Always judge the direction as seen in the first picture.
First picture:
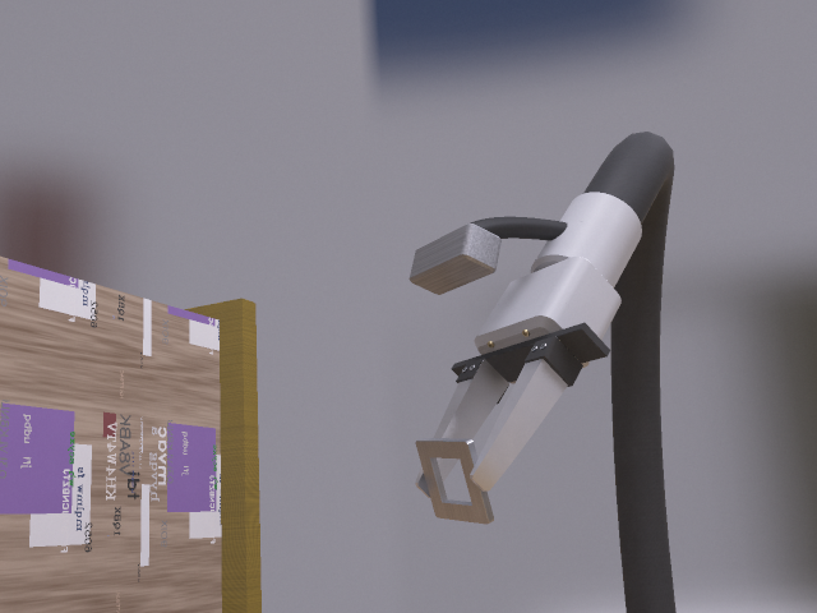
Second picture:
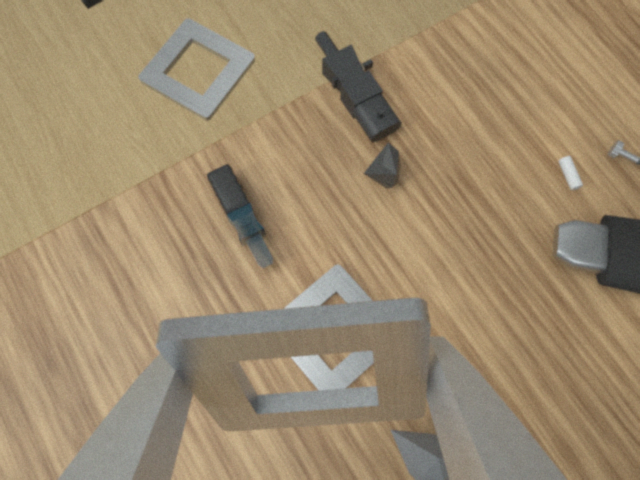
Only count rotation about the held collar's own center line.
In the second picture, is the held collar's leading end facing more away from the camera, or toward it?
away

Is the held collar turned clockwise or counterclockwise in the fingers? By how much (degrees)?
8° clockwise
